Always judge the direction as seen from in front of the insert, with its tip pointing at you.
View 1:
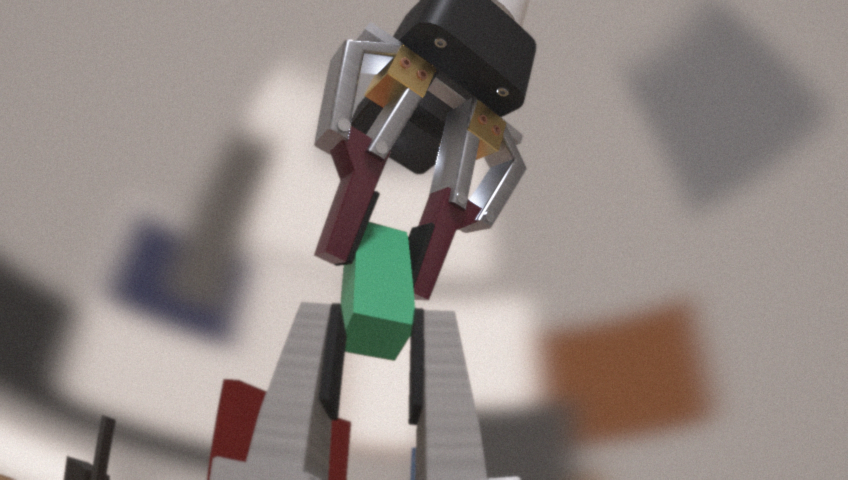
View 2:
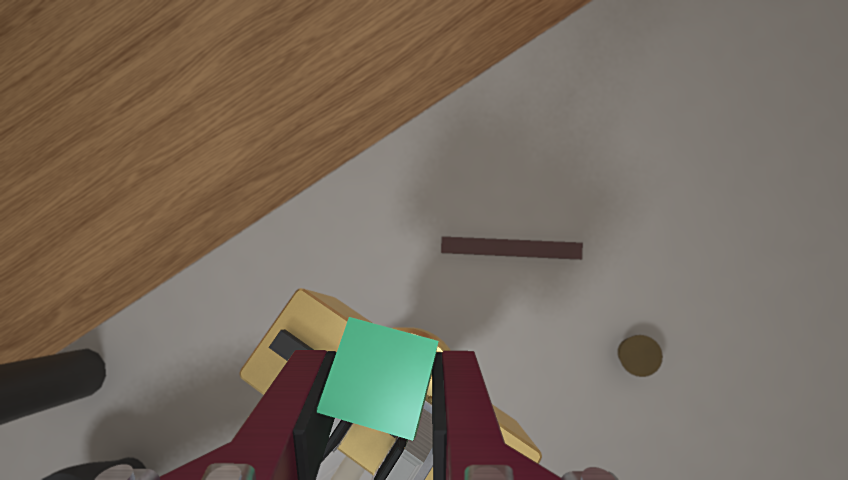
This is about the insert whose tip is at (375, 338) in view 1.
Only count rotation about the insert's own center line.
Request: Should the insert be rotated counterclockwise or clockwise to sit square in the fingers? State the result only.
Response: clockwise
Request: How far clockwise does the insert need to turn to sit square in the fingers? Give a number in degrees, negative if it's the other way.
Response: 15
